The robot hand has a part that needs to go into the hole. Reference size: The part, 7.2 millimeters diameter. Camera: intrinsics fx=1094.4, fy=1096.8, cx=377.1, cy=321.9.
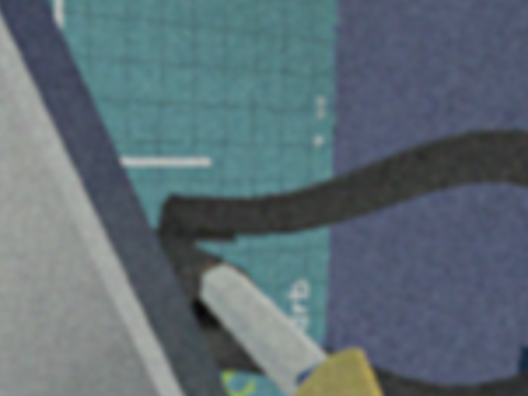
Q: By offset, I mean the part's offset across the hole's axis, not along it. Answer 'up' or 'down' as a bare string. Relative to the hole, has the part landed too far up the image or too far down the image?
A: up

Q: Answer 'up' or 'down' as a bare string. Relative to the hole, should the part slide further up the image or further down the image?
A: down

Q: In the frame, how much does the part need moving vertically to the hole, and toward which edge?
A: 10.7 mm, toward the bottom edge

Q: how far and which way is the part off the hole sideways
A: 5.0 mm left

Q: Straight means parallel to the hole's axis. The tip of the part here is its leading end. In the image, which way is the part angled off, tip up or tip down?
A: Tip up

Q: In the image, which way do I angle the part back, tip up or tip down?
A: Tip down
